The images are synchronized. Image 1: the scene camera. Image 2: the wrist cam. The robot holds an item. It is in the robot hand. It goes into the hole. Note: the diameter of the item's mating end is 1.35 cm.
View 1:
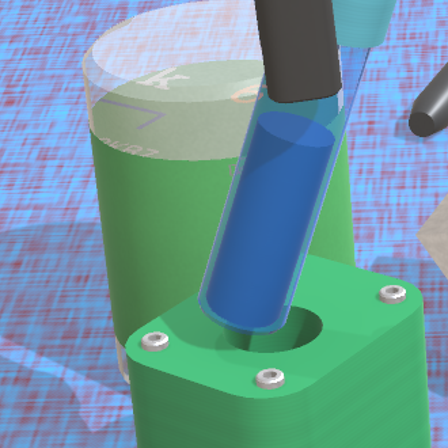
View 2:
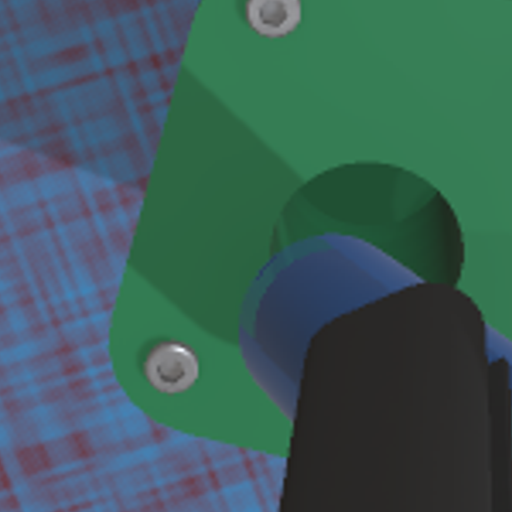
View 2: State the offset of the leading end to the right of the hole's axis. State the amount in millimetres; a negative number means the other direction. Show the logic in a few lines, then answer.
Leading end at [322, 319], hole at [367, 253]
Gap along the axis ≈ 3.8 mm
Pushed straight in, it lands at [323, 298]
Its miss has a component of 41.5 px to the left
Scale that way ≈ 12.98 px/mm
Offset = 41.5 / 12.98 = 3.2 mm
So: -3.2

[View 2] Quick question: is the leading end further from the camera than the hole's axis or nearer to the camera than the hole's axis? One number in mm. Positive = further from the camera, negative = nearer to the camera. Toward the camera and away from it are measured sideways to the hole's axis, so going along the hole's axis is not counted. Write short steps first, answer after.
View 2: leading end at [322, 319], hole at [367, 253]
View 1: leading end at [240, 314], hole at [272, 328]
Let g be the gap along the axis, d the offset away from view 2's camera, and s the offset to the right in view 2
s ≈ -3.2 mm
In view 2 it looks 5.0 mm out along the axis: 0.39 g + 0.92 d + 0.03 s = 5.0
In view 1 it looks 2.4 mm out along the axis: 0.88 g - 0.42 d - 0.22 s = 2.4
Solving: g = 3.8 mm, d = 3.9 mm
So: 3.9

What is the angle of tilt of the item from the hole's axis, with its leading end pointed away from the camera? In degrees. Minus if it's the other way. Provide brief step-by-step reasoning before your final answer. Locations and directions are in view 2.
Leading end at [322, 319]
10 mm back along its center line: [361, 354]
If it were straight, that would be at [318, 379]
The difference has a component of 22.6 px nearer to the camera
At about 13.03 px/mm, that's 22.6 / 13.03 = 1.7 mm
Its rear end leans asin(1.7 / 10) = 10° that way, so its leading end points further from the camera
So: 10

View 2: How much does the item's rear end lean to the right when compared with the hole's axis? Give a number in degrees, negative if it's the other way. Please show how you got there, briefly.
Leading end at [322, 319]
10 mm back along its center line: [361, 354]
If it were straight, that would be at [318, 379]
The difference has a component of 42.3 px to the right
At about 14.23 px/mm, that's 42.3 / 14.23 = 3.0 mm
Its rear end leans asin(3.0 / 10) = 17° that way, so its leading end points to the left
So: 17
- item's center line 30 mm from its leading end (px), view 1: [295, 131]
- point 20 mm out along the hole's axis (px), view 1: [262, 206]
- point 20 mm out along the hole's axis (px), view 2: [365, 369]
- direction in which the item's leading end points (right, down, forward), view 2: [-0.36, -0.08, 0.93]
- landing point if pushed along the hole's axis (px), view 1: [242, 337]
